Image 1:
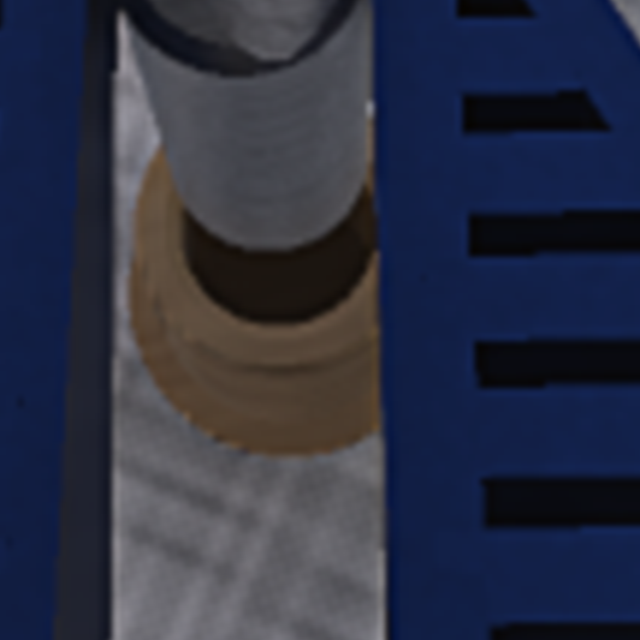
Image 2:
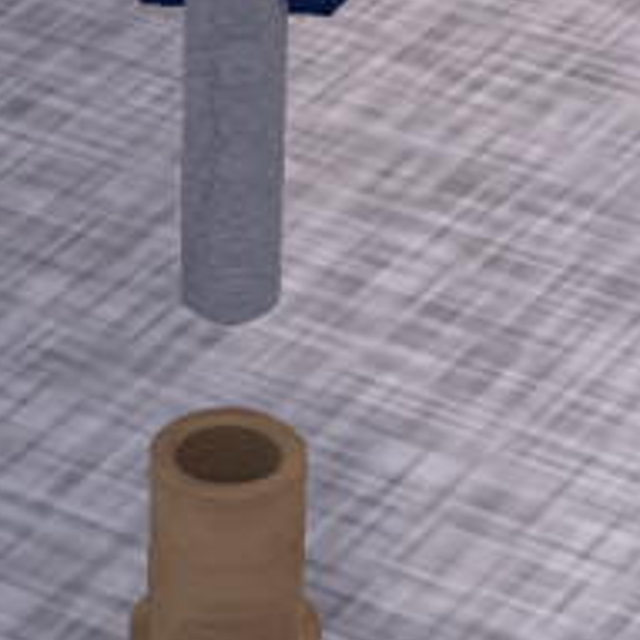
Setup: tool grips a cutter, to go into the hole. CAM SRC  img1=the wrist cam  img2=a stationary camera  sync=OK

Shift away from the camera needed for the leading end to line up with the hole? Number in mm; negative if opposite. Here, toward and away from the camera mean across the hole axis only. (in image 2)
0.3
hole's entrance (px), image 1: (278, 224)
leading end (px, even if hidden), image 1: (269, 153)
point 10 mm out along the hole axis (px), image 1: (272, 189)
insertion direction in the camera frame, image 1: [0.04, 0.28, 0.96]
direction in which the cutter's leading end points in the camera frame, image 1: [0.04, 0.28, 0.96]
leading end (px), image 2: (230, 303)
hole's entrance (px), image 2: (228, 449)
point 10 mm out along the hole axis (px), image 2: (230, 367)
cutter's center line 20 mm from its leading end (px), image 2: (233, 128)
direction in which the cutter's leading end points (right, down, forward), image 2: [0.02, 0.82, 0.57]
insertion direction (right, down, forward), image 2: [0.02, 0.82, 0.57]
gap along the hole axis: 17.8 mm
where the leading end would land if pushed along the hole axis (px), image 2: (226, 450)
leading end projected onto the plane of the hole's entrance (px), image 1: (279, 219)
